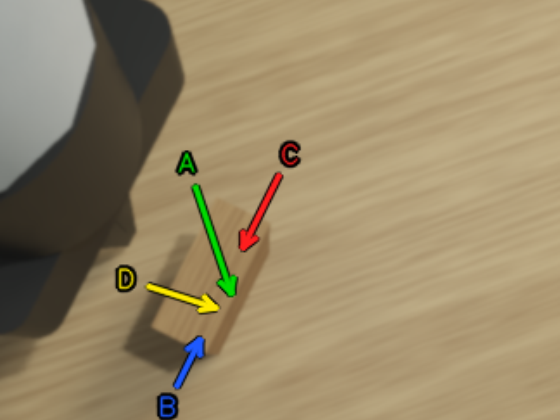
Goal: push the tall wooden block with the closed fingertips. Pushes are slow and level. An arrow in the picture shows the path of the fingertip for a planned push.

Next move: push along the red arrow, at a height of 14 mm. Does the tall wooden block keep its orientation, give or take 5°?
Yes

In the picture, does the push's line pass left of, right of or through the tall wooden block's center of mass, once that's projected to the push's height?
Through it

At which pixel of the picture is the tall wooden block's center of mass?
(218, 285)

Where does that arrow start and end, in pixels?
From (279, 175) to (243, 247)
